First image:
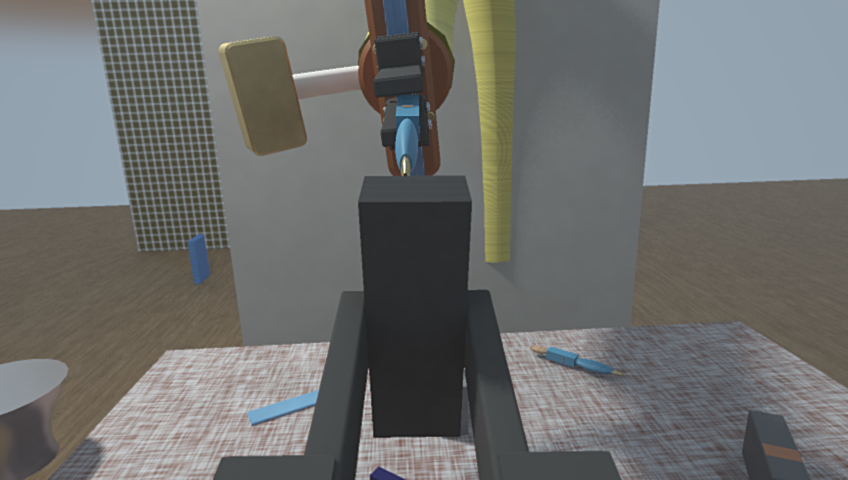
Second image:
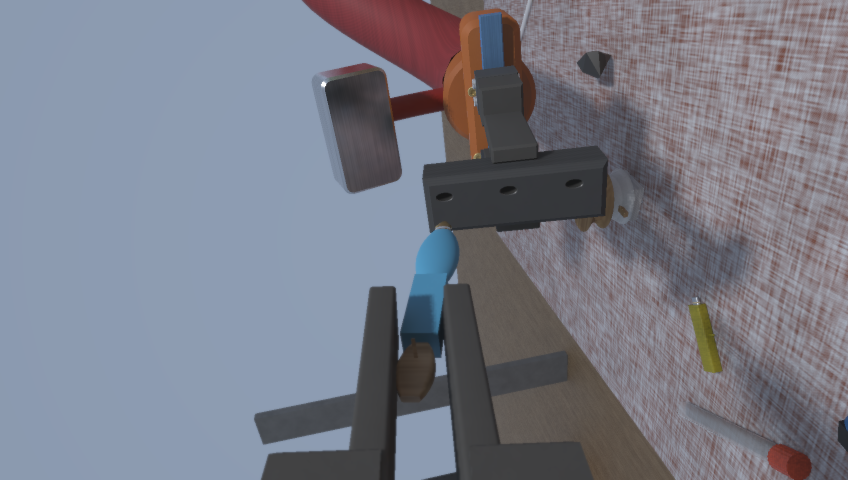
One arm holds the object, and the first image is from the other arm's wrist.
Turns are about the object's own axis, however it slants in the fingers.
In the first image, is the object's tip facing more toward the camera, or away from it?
Toward
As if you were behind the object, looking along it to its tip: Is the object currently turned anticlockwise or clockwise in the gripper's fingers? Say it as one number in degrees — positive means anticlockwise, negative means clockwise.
+6
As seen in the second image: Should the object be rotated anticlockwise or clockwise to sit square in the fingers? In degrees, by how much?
6° clockwise
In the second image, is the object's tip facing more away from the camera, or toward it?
Away
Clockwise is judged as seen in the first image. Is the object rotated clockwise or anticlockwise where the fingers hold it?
Clockwise
